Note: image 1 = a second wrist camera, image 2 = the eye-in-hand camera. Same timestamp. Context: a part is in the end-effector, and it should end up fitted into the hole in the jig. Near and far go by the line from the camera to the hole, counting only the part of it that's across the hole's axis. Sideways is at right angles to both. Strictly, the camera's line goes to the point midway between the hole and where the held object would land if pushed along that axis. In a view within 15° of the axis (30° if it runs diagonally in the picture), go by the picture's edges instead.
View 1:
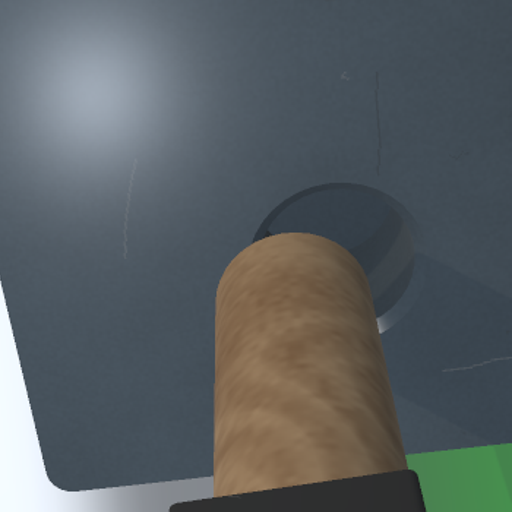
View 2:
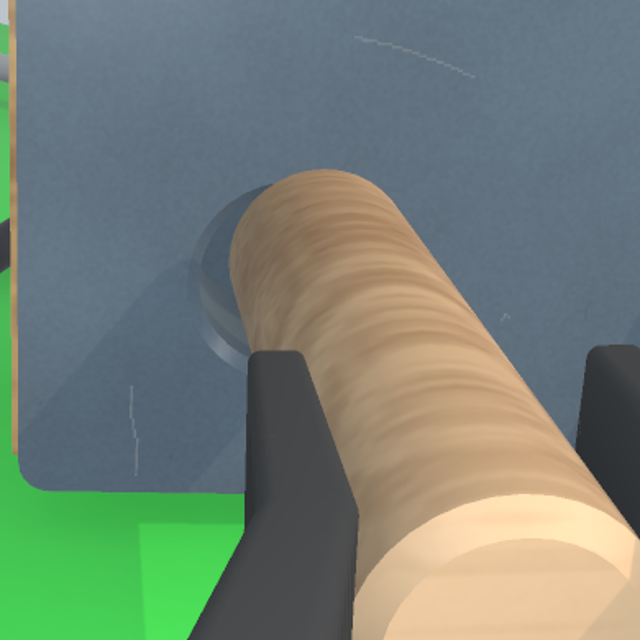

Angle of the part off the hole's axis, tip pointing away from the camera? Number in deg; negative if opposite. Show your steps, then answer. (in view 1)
Tip at (292, 296)
30 mm back along its center line: (303, 411)
If it were straight, that would be at (304, 410)
The difference has a component of 0.1 px away from the camera
At about 7.1 px/mm, that's 0.1 / 7.1 = 0.0 mm
Its rear end leans asin(0.0 / 30) = 0° that way
Final answer: 0

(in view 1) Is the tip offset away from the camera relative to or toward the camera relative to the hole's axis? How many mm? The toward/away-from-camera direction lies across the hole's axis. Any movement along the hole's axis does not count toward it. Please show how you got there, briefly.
View 1: tip at (292, 296), hole at (337, 266)
View 2: tip at (317, 255), hole at (290, 284)
Let g be the gap along the axis, d the offset away from view 1's camera, and s the offset to the right in view 1
s ≈ -6.9 mm
In view 1 it looks 3.1 mm out along the axis: 0.44 g + 0.9 d + 0.04 s = 3.1
In view 2 it looks -1.9 mm out along the axis: 0.33 g - 0.38 d + 0.87 s = -1.9
Solving: g = 10.7 mm, d = -1.5 mm
Final answer: Toward, 1.5 mm

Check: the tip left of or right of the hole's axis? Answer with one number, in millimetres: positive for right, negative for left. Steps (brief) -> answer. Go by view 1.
Tip at (292, 296), hole at (337, 266)
Gap along the axis ≈ 10.7 mm
Pushed straight in, it lands at (289, 263)
Its miss has a component of 47.5 px left
Scale that way ≈ 6.87 px/mm
Offset = 47.5 / 6.87 = 6.9 mm
Final answer: -6.9
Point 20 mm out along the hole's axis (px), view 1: (349, 331)
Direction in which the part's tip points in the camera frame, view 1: [0.00, -0.49, 0.87]
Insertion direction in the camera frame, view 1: [0.00, -0.49, 0.87]
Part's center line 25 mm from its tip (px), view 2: (351, 324)
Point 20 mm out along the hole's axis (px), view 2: (312, 337)
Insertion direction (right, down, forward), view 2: [-0.09, -0.43, 0.90]
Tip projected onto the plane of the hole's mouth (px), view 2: (305, 230)

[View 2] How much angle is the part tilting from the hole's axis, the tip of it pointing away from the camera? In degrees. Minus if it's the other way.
0
